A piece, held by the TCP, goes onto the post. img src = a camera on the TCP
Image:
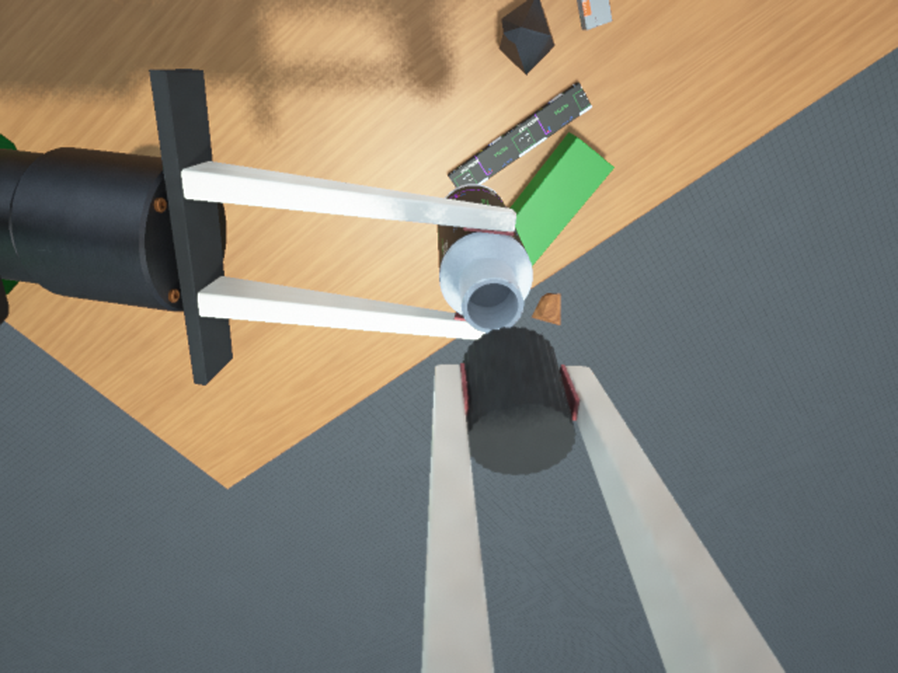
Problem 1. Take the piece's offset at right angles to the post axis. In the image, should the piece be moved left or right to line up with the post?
Left
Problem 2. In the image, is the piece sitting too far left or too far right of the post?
Right
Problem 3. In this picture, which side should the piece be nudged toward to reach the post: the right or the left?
It should be nudged toward the left.
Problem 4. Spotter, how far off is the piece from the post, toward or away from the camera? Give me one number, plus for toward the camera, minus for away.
-6.0 mm
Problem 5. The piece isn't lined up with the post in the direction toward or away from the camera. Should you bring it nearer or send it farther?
Nearer
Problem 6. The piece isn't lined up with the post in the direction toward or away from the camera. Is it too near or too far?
Too far
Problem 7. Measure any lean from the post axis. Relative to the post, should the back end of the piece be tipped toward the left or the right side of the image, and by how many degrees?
Toward the right side, 3 degrees
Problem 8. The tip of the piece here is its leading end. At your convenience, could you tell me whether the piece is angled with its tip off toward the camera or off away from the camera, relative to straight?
Toward
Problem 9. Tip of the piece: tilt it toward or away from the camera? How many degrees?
Away, 9°
